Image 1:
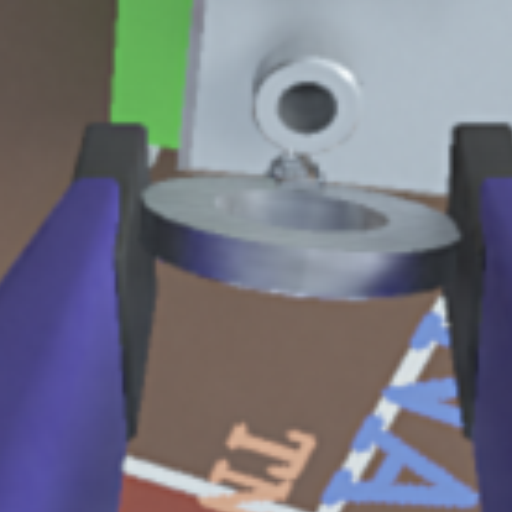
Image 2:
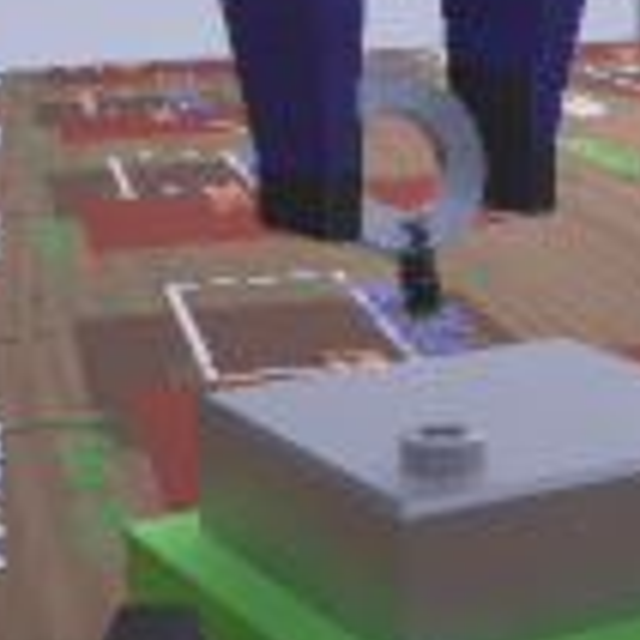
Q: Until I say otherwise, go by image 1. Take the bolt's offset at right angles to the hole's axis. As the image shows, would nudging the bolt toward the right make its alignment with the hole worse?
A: No

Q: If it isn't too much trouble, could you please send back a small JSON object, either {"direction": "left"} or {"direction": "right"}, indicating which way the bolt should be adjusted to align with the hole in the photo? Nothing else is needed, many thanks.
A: {"direction": "right"}

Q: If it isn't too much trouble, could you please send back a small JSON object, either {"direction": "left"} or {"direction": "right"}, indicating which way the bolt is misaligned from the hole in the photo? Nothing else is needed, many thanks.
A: {"direction": "left"}

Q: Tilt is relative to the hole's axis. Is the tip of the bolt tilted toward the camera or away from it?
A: away

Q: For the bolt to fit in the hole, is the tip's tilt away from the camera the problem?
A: Yes

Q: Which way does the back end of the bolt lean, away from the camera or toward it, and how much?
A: Toward the camera, 21 degrees.
